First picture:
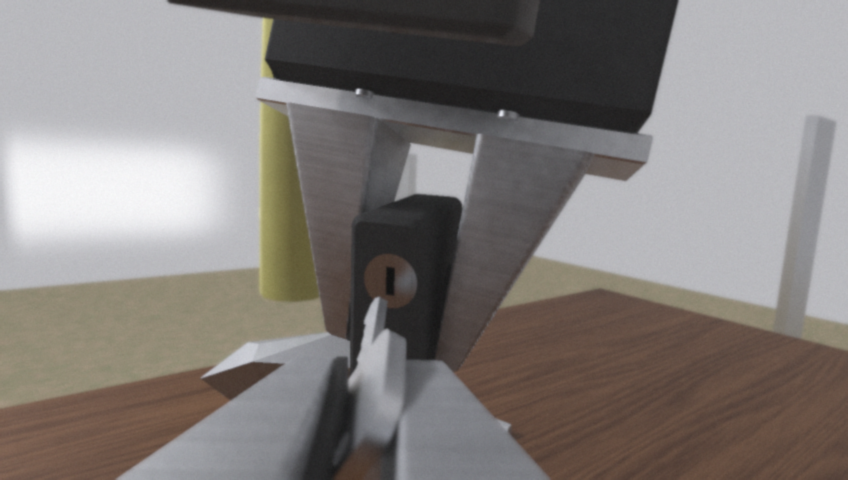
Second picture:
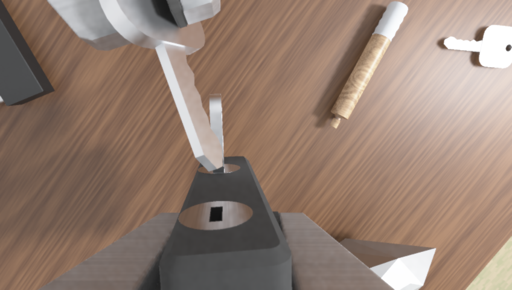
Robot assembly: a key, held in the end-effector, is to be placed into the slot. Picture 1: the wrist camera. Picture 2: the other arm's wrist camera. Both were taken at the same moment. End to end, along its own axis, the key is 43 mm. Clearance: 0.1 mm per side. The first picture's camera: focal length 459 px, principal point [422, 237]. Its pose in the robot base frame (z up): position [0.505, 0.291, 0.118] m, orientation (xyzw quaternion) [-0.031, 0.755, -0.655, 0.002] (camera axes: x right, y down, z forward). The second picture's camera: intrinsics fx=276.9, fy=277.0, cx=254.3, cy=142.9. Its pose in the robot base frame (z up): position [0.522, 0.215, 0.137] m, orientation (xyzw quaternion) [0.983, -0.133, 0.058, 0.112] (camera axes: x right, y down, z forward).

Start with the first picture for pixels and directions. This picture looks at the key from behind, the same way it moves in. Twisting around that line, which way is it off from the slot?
Clockwise.
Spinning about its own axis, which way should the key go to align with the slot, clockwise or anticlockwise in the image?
It should go anticlockwise.
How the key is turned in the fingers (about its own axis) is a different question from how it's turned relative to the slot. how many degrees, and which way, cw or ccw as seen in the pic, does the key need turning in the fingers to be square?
29° ccw
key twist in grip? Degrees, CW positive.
+29°
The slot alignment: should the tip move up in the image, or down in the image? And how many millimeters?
2.7 mm up
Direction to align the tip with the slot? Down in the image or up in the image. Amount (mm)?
2.7 mm up
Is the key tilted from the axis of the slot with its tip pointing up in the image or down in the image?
Up
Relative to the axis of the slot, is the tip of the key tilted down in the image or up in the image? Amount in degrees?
8 deg up
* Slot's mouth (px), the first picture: [390, 281]
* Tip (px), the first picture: [376, 303]
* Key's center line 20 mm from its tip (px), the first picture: [366, 363]
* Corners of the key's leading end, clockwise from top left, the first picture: [375, 298], [383, 302], [378, 309], [370, 305]
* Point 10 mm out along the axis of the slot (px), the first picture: [372, 296]
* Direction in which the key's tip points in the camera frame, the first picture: [-0.01, -0.35, 0.94]
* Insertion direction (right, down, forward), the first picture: [0.29, -0.20, 0.94]
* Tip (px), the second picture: [215, 168]
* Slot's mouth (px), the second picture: [216, 213]
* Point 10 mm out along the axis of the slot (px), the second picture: [213, 154]
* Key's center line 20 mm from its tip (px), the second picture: [175, 58]
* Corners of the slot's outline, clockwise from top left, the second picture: [210, 207], [222, 206], [222, 221], [208, 222]
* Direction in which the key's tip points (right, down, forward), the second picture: [0.34, 0.94, 0.03]
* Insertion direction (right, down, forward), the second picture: [0.03, 0.99, 0.14]
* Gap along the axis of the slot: 7.0 mm
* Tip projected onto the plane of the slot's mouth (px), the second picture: [217, 208]
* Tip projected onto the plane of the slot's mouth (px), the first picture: [389, 292]
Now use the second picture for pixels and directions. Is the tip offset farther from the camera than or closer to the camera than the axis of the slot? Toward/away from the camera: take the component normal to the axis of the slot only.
Farther
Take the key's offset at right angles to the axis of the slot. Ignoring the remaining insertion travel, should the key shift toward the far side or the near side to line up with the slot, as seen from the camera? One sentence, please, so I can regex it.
It should shift toward the near side.
